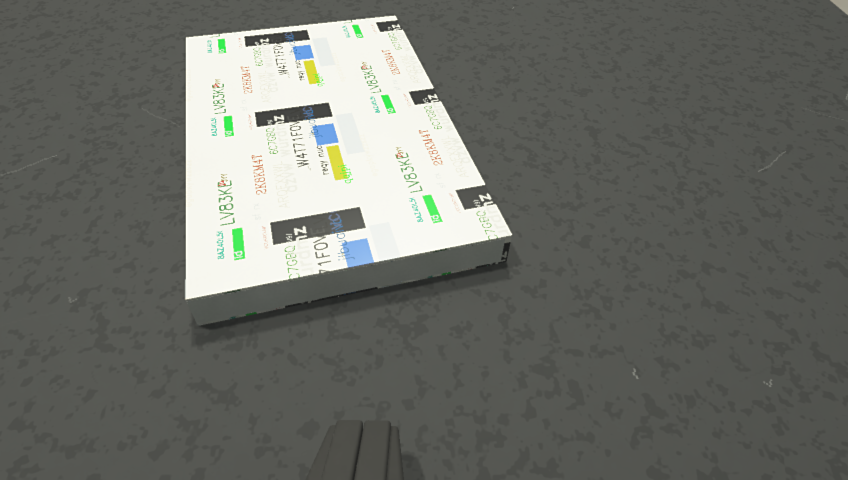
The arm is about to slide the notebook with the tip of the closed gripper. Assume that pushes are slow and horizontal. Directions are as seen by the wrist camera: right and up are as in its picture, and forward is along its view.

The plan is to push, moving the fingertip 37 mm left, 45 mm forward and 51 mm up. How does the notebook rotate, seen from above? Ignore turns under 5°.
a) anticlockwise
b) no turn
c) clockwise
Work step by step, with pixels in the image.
The push goes from (363, 450) to (256, 225).
In the image, it goes mostly up.
The center of mass is at (321, 132). Projected to the push's height, it's at (320, 128).
The push's line passes left of the center of mass.
Pushing up, left of the center of mass, turns it clockwise.
Answer: c
